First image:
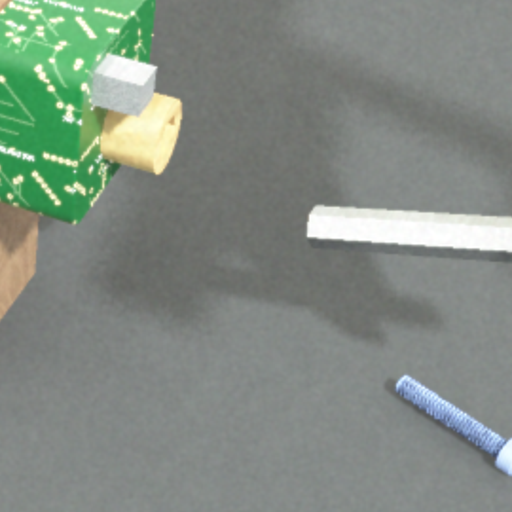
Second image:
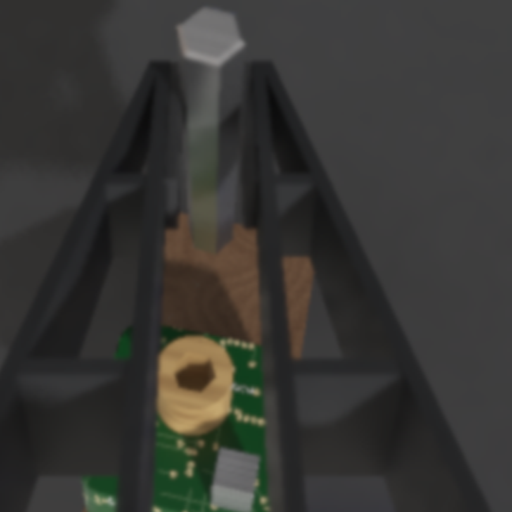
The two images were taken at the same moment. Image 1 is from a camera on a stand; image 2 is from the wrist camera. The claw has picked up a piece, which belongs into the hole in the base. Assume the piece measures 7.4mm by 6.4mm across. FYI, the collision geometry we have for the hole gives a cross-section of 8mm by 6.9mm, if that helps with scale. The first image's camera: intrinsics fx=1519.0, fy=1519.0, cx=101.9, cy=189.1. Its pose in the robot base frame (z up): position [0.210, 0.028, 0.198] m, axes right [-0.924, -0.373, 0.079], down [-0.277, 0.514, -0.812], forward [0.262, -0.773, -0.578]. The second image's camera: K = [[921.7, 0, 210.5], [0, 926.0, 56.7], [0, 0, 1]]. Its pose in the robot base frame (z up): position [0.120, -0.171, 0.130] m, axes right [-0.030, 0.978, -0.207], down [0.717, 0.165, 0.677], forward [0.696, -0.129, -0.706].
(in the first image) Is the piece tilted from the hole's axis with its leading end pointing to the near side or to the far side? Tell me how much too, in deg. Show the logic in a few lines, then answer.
If it were straight, the piece would be seen about 83° from end-on
It's seen about 72° from end-on
Its tail end leans 83 - 72 = 11° to the near side, so its leading end points to the far side
=> 11° to the far side
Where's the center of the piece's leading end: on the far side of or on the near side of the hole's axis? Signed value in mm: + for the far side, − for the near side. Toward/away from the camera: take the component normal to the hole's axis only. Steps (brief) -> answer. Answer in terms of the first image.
The first image: leading end at (311, 226), hole at (167, 136)
The second image: leading end at (210, 233), hole at (194, 371)
Let g be the gap along the axis, d the offset away from the first image's camera, and s the offset downward in the first image
s ≈ 8.0 mm
In the first image it looks 28.2 mm out along the axis: 0.97 g + 0.23 d = 28.2
In the second image it looks 1.9 mm across the axis (right is positive): -0.7 d + 0.72 s = 1.9
Solving: g = 27.8 mm, d = 5.5 mm
=> 5.5
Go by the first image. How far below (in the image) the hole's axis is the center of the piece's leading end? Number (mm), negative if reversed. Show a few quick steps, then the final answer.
Leading end at (311, 226), hole at (167, 136)
Gap along the axis ≈ 27.7 mm
Pushed straight in, it lands at (161, 182)
Its miss has a component of 45.5 px toward the bottom of the picture
Scale that way ≈ 5.68 px/mm
Offset = 45.5 / 5.68 = 8.0 mm
=> 8.0
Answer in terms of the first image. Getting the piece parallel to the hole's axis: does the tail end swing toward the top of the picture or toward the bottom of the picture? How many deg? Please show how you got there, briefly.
Leading end at (311, 226)
30 mm back along its center line: (486, 238)
If it were straight, that would be at (483, 277)
The difference has a component of 38.3 px toward the top of the picture
At about 6.02 px/mm, that's 38.3 / 6.02 = 6.4 mm
Its tail end leans asin(6.4 / 30) = 12° that way, so its leading end points toward the bottom of the picture
=> 12° down
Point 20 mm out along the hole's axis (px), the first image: (277, 168)
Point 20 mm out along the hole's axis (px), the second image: (196, 311)
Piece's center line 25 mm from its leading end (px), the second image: (210, 174)
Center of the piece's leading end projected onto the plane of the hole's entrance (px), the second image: (206, 322)
